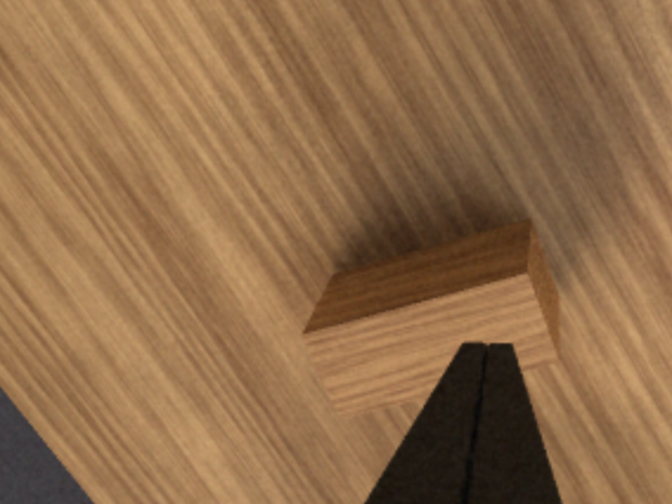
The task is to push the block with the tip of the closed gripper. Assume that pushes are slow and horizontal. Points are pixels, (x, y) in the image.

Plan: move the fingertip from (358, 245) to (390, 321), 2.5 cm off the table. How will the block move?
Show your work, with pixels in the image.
In the image, it goes mostly down.
The center of mass is at (439, 315). Projected to the push's height, it's at (437, 321).
The push's line passes left of the center of mass.
Pushing down, left of the center of mass, turns it counterclockwise.
Answer: It slides, and turns counterclockwise by about 25° (seen from above).
